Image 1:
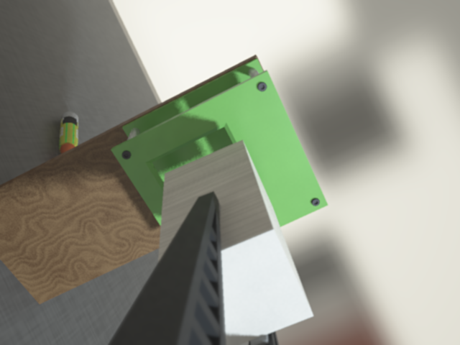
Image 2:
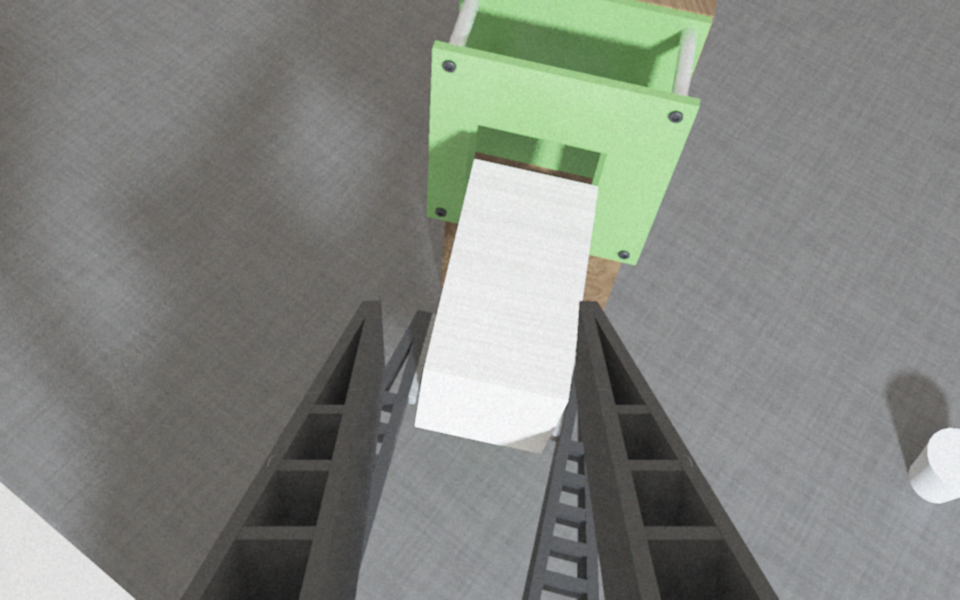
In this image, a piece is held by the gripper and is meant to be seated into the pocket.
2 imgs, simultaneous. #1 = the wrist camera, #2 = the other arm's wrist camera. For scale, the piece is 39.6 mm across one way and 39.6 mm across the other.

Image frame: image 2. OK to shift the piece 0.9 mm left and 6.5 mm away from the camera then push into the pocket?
Not yet. Tilt the piece's rear end 3° left, pivoting on its tip. Turn it 3° counterclockwise, as seen from its rear end. Then make that move, and guide it straight in.

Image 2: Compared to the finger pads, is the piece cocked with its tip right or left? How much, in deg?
3° left
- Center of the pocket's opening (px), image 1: (206, 179)
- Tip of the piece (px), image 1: (220, 190)
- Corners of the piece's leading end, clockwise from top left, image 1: (164, 173), (242, 139), (272, 206), (200, 236)
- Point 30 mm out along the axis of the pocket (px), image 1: (208, 206)
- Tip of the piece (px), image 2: (525, 210)
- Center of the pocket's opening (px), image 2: (530, 181)
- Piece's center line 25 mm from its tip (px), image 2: (513, 272)
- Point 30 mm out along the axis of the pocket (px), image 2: (512, 250)
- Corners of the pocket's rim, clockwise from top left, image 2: (476, 128), (600, 156), (579, 230), (468, 204)
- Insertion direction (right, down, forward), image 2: [0.23, -0.83, 0.51]
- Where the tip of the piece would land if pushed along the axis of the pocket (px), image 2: (536, 170)
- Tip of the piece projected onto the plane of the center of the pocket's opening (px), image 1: (218, 176)

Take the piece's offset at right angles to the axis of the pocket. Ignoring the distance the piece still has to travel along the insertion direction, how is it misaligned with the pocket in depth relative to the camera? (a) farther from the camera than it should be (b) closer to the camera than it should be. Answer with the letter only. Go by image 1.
b

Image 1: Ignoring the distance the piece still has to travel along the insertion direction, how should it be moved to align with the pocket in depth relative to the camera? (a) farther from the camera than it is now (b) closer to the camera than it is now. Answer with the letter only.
a
